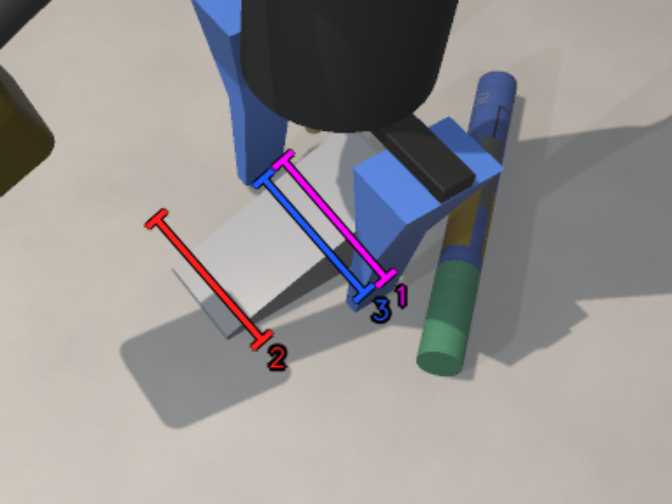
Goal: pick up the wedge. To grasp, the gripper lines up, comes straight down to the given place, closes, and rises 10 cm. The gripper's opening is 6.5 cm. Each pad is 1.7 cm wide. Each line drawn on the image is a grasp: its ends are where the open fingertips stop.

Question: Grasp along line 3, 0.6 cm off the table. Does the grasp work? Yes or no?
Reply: Yes
